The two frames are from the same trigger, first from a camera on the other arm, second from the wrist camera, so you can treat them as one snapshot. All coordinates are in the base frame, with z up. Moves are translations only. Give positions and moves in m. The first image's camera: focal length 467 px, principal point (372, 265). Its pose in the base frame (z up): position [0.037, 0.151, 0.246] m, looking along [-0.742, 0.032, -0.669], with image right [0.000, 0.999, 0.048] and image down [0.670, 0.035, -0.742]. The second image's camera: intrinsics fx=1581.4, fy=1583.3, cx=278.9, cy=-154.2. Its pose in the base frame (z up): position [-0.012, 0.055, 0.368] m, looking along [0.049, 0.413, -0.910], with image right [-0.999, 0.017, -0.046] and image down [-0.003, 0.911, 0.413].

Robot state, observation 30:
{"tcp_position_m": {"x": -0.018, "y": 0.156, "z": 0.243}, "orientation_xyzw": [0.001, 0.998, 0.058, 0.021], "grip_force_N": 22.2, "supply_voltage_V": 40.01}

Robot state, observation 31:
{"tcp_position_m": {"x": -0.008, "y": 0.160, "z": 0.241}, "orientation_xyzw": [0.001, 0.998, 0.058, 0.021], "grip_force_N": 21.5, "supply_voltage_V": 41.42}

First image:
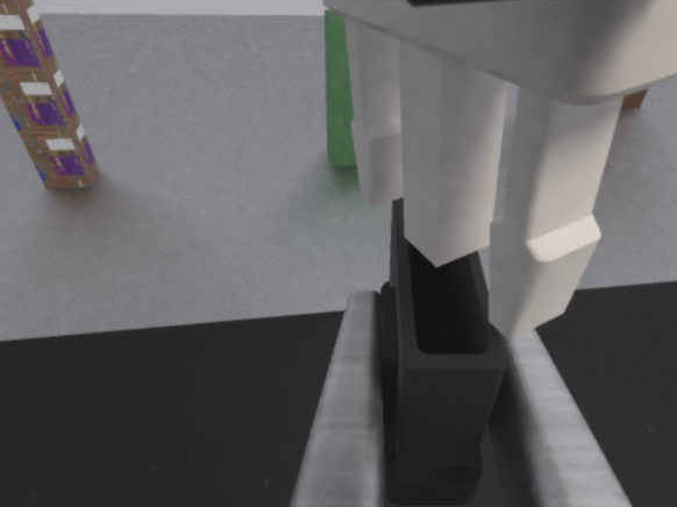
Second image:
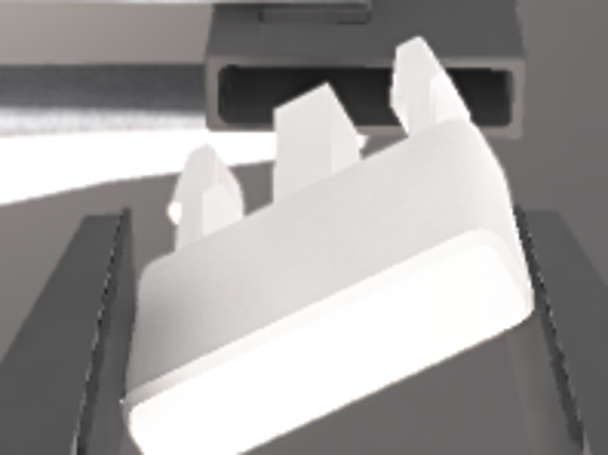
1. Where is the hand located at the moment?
{"x": -0.008, "y": 0.160, "z": 0.241}
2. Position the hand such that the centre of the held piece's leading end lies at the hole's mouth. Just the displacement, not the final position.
{"x": -0.006, "y": 0.000, "z": -0.006}
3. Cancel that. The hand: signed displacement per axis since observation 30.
{"x": 0.010, "y": 0.004, "z": -0.002}
